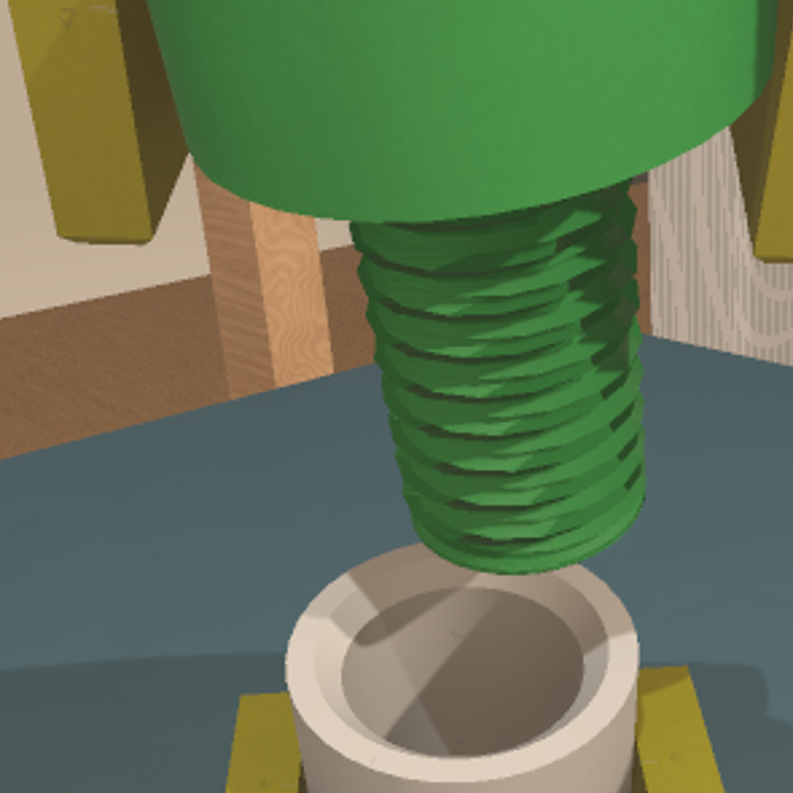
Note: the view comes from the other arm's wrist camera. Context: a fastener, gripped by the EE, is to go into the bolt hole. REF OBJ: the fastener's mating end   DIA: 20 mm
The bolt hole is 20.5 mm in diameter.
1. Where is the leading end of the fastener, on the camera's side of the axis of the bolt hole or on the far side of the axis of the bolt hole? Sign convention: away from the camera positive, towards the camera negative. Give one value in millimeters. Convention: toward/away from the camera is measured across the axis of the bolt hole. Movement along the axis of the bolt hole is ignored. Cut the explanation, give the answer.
7.7

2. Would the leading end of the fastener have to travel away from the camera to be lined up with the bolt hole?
No
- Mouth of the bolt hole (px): (461, 649)
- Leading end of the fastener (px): (527, 502)
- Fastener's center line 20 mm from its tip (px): (499, 280)
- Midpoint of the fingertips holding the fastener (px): (458, 190)
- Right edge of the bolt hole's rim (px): (584, 644)
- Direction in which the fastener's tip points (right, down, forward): [0.14, 0.68, 0.72]
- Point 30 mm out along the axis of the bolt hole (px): (439, 327)
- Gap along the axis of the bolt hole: 9.0 mm
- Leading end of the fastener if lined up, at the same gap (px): (455, 566)
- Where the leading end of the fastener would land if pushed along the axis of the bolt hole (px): (528, 585)
